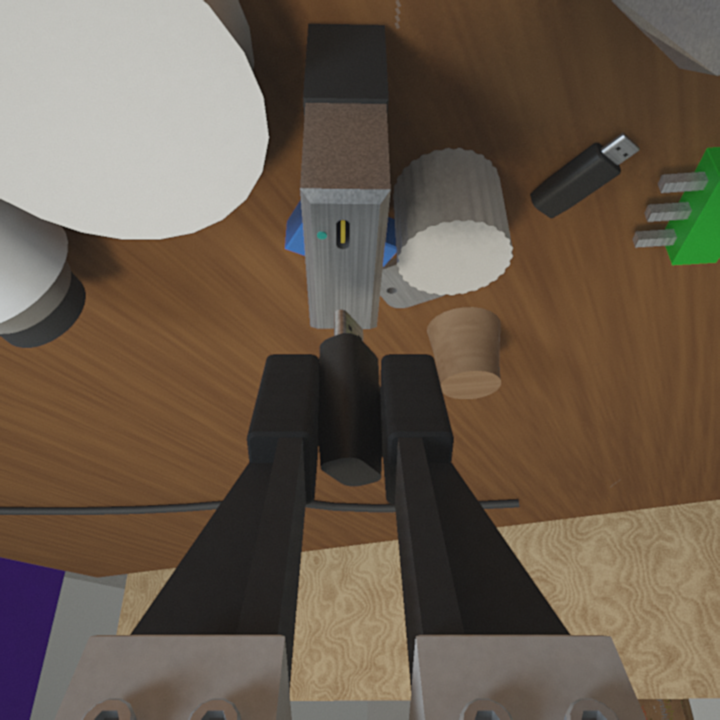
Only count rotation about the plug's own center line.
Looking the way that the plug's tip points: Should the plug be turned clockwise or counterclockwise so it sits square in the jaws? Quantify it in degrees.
Clockwise, 29.9 degrees
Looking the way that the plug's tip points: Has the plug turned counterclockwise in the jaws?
Yes
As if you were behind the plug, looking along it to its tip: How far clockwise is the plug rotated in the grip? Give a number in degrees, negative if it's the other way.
-29.9
